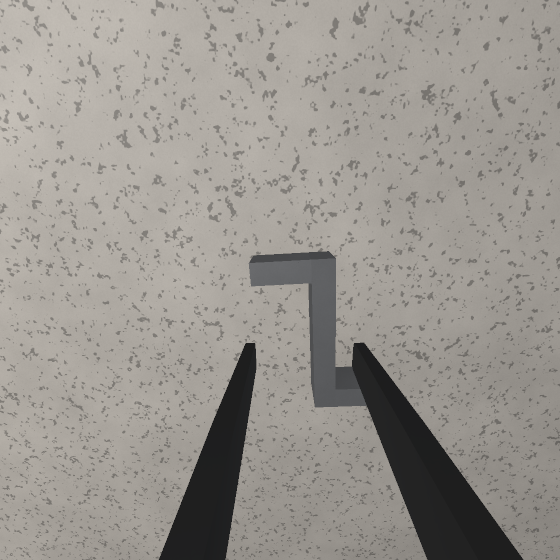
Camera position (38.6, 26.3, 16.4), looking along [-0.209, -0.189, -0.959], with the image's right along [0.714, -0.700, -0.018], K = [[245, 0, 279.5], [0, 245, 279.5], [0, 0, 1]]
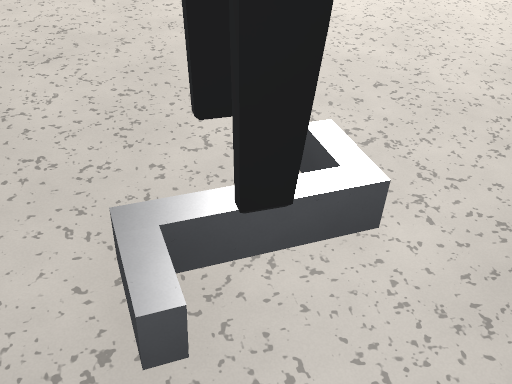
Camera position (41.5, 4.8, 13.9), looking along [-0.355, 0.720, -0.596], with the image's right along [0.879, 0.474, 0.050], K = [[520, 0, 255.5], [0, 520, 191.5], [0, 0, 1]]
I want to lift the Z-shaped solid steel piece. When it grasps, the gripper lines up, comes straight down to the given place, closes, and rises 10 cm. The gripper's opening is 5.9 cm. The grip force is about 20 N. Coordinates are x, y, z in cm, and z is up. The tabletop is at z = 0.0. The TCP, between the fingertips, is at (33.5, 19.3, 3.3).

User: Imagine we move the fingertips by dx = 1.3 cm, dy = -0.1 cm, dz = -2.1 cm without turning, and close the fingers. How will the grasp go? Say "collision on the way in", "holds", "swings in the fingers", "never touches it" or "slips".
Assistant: holds

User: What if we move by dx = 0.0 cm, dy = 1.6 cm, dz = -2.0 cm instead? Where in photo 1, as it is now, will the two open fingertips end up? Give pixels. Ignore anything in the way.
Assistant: (242, 322) and (329, 322)

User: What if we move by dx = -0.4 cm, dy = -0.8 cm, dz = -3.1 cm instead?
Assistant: (264, 341) and (344, 340)

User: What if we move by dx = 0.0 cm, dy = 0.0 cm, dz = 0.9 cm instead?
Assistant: (254, 364) and (357, 363)

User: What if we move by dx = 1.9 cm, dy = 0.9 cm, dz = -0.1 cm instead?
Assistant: (267, 324) and (367, 324)

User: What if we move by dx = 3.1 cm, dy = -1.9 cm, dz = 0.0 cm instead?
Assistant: (314, 342) and (413, 342)
